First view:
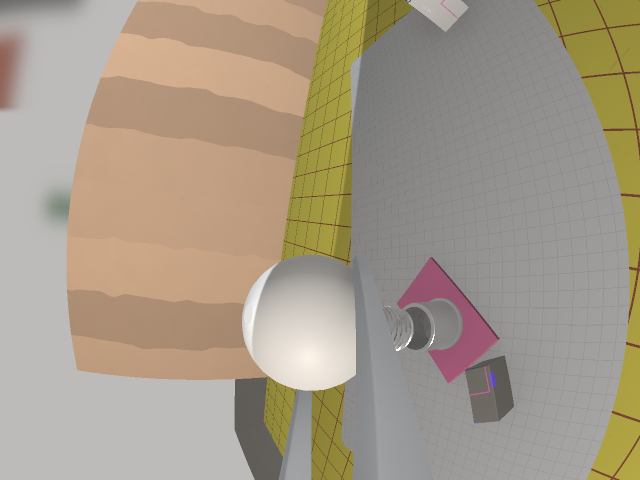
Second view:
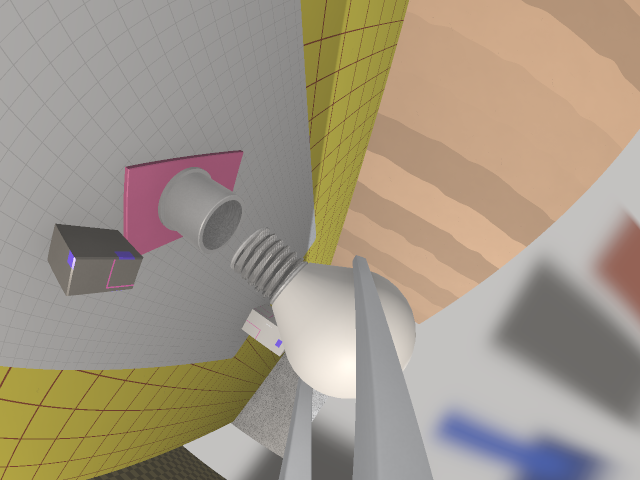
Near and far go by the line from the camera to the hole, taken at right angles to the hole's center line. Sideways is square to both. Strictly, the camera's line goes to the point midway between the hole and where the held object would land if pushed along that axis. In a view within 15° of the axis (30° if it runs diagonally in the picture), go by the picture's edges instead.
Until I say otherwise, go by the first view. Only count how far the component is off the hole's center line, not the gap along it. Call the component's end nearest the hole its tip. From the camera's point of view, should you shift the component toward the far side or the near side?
The far side
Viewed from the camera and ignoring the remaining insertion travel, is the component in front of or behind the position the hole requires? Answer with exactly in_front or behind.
in_front
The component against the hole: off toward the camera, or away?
toward the camera
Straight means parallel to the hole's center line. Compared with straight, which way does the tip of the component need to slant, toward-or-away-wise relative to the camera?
Toward the camera
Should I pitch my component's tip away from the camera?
No.
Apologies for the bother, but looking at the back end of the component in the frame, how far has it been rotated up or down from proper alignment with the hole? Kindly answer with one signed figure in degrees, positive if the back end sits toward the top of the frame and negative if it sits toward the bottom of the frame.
+7°
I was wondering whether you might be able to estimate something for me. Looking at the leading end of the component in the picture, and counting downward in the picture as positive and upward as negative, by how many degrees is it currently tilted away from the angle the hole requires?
+7°
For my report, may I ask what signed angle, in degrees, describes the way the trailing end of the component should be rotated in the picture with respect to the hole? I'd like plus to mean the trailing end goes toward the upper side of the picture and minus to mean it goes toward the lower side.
-7°
